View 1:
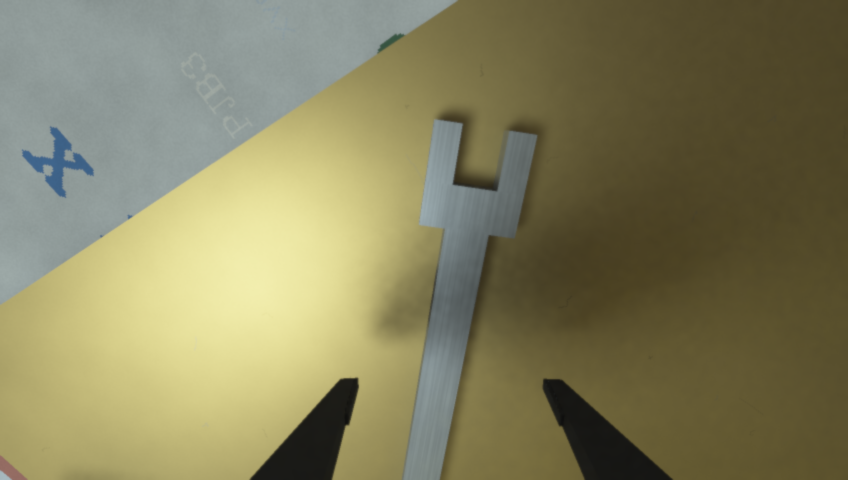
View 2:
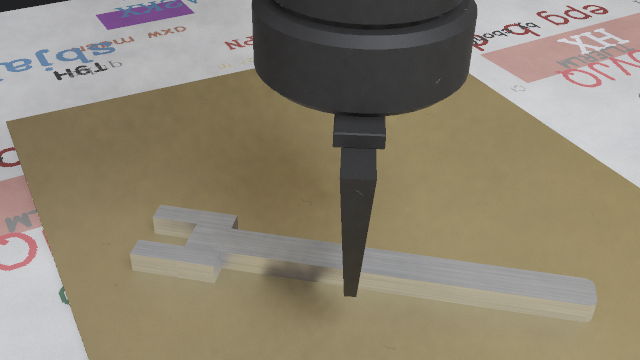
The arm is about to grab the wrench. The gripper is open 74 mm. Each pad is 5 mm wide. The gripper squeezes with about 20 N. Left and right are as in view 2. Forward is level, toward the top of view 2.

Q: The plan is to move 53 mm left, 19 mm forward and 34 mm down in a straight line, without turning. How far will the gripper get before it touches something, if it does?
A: About 49 mm
